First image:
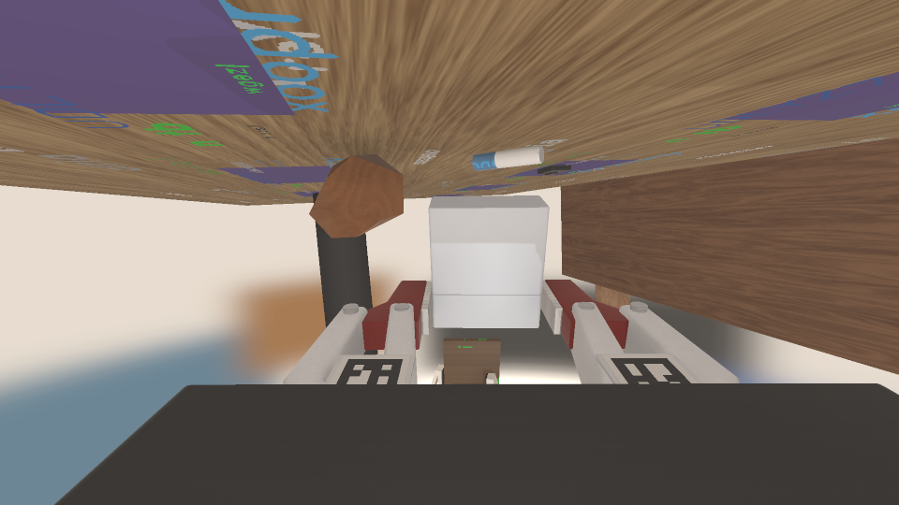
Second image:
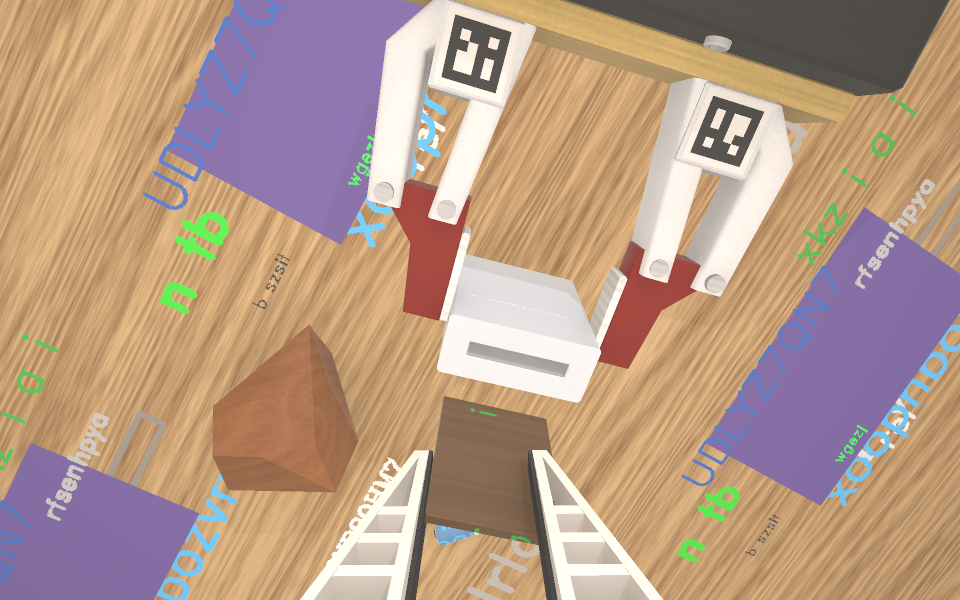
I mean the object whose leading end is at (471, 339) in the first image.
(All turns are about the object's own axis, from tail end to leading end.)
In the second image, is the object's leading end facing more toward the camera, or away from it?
Away
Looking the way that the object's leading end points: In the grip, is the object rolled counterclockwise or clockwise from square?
Clockwise
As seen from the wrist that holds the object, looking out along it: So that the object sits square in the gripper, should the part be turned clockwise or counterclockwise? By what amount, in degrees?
Counterclockwise, 15°
